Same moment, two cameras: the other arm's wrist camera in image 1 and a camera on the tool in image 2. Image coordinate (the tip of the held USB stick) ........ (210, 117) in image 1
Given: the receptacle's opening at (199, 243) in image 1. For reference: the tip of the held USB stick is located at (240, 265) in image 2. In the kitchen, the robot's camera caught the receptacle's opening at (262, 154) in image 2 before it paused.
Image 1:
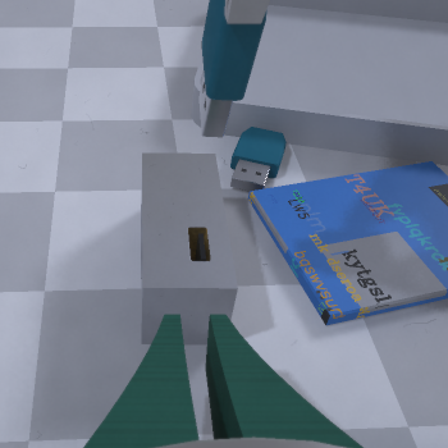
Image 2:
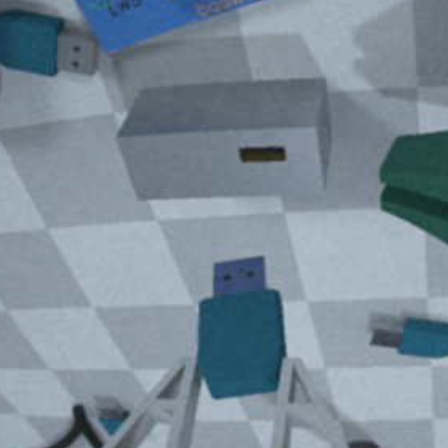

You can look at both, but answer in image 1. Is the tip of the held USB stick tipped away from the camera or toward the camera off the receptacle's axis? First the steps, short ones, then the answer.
If it were straight, the held USB stick would be seen about 58° from end-on
It's seen about 48° from end-on
Its rear end leans 58 - 48 = 10° toward the camera, so its tip points away from the camera
Answer: Away
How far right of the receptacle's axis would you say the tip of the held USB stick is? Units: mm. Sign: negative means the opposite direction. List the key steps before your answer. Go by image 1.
Tip at (210, 117), receptacle at (199, 243)
Gap along the axis ≈ 39.1 mm
Pushed straight in, it lands at (194, 246)
Its miss has a component of 3.8 px left
Scale that way ≈ 3.79 px/mm
Offset = 3.8 / 3.79 = 1.0 mm
Answer: -1.0
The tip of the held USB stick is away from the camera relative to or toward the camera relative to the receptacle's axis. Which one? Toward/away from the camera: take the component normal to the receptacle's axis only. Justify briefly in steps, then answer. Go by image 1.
Image 1: tip at (210, 117), receptacle at (199, 243)
Image 2: tip at (240, 265), receptacle at (262, 154)
Let g be the gap along the axis, d the offset away from image 1's camera, and s the offset to the right in image 1
s ≈ -1.0 mm
In image 1 it looks 27.0 mm out along the axis: 0.71 g + 0.71 d = 27.0
In image 2 it looks 1.2 mm across the axis (right is positive): -0.98 d - 0.19 s = 1.2
Solving: g = 39.1 mm, d = -1.0 mm
Answer: Toward
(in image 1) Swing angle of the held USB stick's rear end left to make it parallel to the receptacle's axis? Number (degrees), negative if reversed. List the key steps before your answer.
Tip at (210, 117)
20 mm back along its center line: (229, 35)
If it were straight, that would be at (222, 24)
The difference has a component of 8.9 px right
At about 5.46 px/mm, that's 8.9 / 5.46 = 1.6 mm
Its rear end leans asin(1.6 / 20) = 5° that way, so its tip points left
Answer: 5
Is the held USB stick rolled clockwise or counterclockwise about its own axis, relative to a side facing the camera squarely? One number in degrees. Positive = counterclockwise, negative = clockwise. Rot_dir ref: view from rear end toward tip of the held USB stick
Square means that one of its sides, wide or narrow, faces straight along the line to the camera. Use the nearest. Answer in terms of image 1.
13
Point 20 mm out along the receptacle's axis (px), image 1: (206, 185)
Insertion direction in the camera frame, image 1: [-0.01, 0.70, 0.71]
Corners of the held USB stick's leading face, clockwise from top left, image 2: (212, 262), (264, 254), (267, 268), (217, 276)
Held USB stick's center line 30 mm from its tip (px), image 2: (242, 369)
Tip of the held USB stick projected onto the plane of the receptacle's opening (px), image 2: (266, 157)
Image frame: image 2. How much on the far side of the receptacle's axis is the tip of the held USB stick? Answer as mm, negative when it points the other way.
0.8
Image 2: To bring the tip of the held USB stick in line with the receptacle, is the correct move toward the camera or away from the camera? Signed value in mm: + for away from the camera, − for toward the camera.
-0.8
